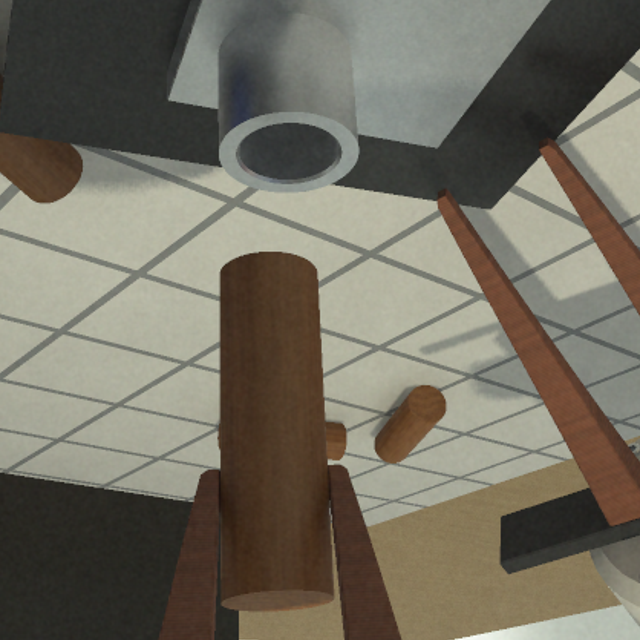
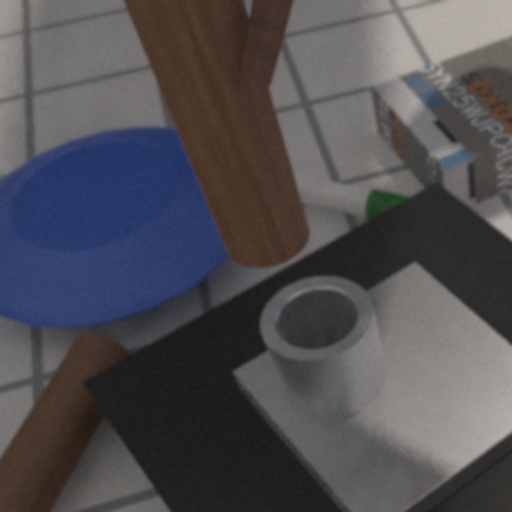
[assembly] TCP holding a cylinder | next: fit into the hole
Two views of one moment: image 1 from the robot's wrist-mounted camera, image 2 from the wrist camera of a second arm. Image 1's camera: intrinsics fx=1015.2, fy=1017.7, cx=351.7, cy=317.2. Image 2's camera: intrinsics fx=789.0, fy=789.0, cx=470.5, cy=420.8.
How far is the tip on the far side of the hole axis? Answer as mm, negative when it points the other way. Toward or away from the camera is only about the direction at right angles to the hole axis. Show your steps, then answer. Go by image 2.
Image 2: tip at [267, 238], hole at [316, 316]
Image 1: tip at [268, 275], hole at [289, 154]
Let g be the gap along the axis, d the offset away from image 2's camera, and s the offset to the right in image 2
s ≈ -4.7 mm
In image 2 it looks 17.7 mm out along the axis: 0.7 g + 0.72 d + 0.01 s = 17.7
In image 1 it looks 20.6 mm out along the axis: 0.82 g - 0.36 d - 0.44 s = 20.6
Solving: g = 23.4 mm, d = 1.9 mm
Final answer: 1.9

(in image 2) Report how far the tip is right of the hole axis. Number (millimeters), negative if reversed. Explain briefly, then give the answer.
Tip at [267, 238], hole at [316, 316]
Gap along the axis ≈ 23.4 mm
Pushed straight in, it lands at [294, 316]
Its miss has a component of 21.0 px left
Scale that way ≈ 4.49 px/mm
Offset = 21.0 / 4.49 = 4.7 mm
Final answer: -4.7
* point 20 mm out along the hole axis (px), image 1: [293, 250]
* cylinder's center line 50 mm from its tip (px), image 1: [276, 564]
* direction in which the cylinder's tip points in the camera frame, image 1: [-0.06, -0.90, 0.43]
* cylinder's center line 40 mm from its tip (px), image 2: [201, 48]
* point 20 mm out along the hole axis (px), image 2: [296, 250]
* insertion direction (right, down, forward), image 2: [0.05, 0.57, 0.82]
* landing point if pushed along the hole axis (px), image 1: [265, 163]
